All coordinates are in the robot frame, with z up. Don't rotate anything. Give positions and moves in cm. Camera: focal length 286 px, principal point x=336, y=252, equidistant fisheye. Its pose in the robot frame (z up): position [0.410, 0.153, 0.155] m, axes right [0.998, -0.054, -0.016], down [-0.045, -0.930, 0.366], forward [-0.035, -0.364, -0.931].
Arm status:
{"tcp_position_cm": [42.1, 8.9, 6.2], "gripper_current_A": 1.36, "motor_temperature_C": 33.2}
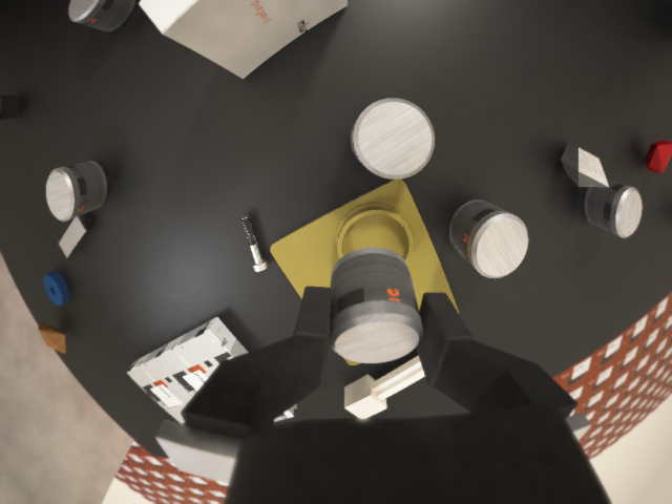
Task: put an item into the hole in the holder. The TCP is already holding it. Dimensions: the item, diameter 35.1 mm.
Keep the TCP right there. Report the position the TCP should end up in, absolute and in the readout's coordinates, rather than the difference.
[42.1, 8.9, 6.2]
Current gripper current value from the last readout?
1.36 A
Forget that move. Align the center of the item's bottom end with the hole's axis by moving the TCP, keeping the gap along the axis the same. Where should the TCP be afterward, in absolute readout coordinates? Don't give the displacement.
[42.7, 9.1, 6.2]
